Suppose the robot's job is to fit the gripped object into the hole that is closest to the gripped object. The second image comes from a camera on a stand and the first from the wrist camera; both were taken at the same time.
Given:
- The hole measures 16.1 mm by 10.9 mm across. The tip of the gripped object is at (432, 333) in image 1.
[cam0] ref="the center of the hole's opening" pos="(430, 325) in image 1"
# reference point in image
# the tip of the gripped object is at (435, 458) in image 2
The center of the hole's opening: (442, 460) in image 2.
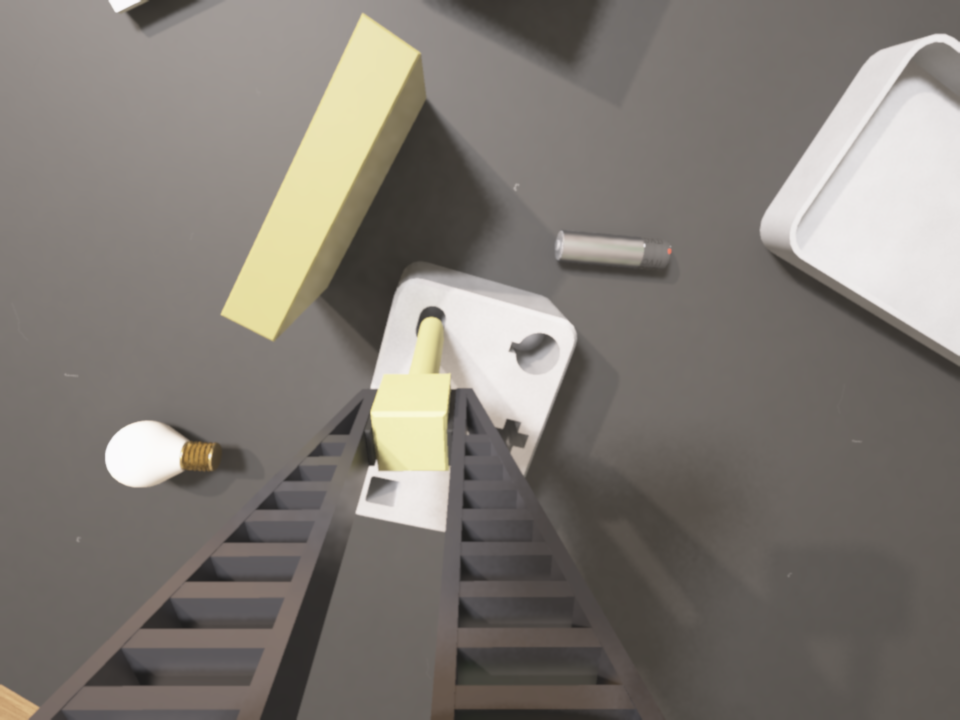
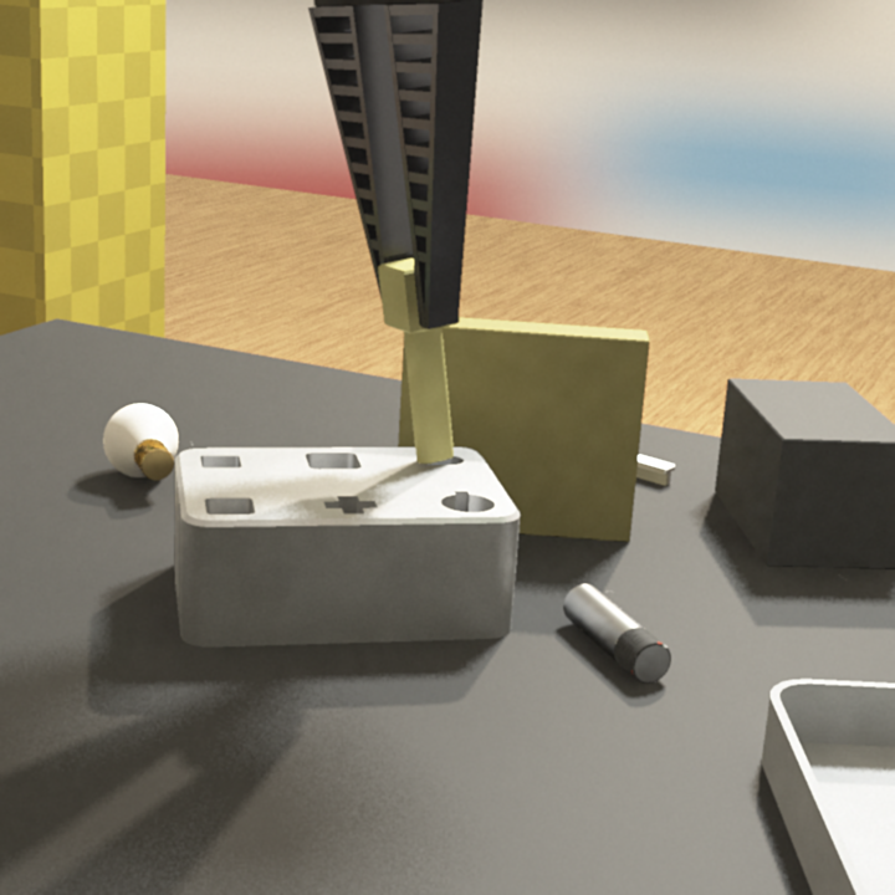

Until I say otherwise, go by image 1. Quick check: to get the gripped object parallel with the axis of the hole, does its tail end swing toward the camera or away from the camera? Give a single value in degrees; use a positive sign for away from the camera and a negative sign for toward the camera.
-8

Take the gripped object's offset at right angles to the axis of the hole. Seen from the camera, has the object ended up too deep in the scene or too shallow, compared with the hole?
Too deep

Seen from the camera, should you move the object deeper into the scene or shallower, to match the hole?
Shallower

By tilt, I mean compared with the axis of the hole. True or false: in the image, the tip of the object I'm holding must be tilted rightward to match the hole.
False

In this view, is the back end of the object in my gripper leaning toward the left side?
Yes

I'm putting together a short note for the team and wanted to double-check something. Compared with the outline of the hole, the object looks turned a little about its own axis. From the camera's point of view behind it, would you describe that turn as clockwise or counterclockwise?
Counterclockwise

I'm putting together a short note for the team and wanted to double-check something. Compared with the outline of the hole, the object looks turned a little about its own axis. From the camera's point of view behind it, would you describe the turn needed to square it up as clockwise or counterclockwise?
Clockwise

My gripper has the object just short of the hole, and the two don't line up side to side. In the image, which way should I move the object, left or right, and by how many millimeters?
Left, 1 mm
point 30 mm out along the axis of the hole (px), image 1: (429, 349)
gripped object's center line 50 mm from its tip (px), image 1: (419, 401)
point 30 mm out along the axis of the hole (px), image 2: (447, 380)
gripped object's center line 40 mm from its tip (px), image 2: (424, 351)
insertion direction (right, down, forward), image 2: [-0.06, 0.95, 0.31]
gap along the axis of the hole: 1 mm
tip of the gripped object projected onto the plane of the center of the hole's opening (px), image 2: (435, 461)
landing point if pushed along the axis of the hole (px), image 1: (432, 332)
